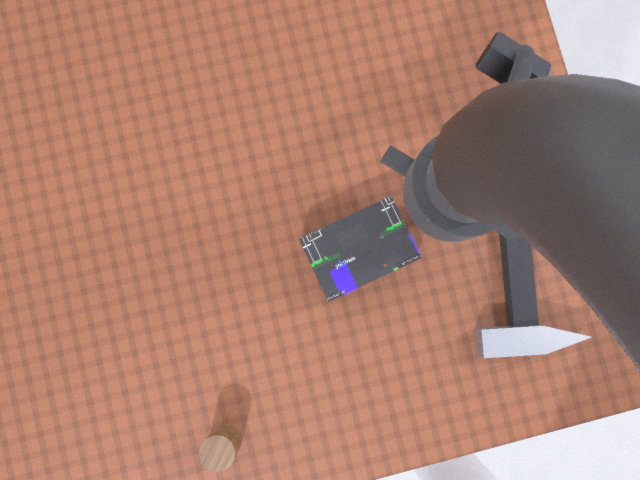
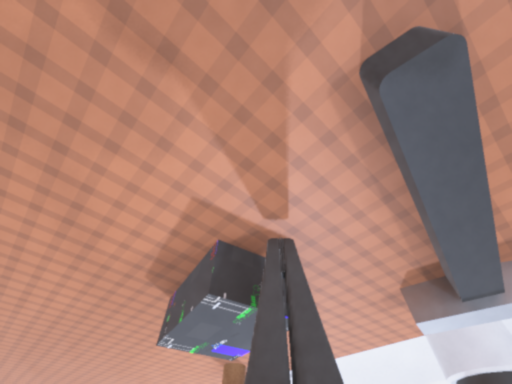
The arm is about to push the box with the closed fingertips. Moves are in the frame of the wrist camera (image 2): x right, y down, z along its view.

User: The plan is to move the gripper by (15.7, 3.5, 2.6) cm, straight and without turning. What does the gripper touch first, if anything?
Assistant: The hammer
